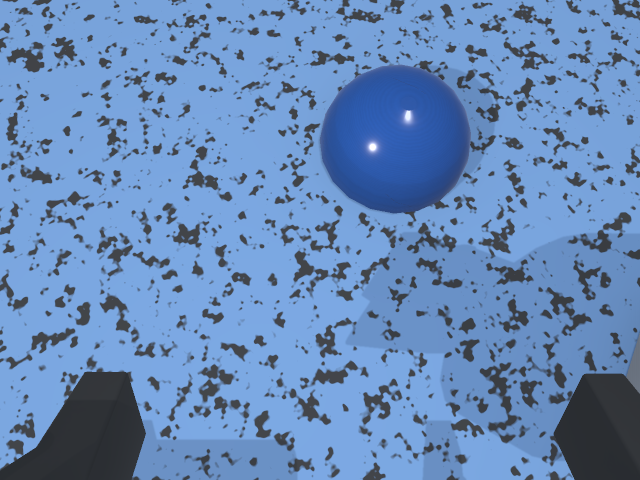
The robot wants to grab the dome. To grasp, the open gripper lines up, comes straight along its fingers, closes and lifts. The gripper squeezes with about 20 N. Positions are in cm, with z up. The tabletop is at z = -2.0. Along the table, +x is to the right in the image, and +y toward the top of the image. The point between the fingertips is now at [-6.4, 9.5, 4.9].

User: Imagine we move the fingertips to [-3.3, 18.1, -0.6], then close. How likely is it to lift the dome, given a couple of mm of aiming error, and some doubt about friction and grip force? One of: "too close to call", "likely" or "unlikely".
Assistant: too close to call
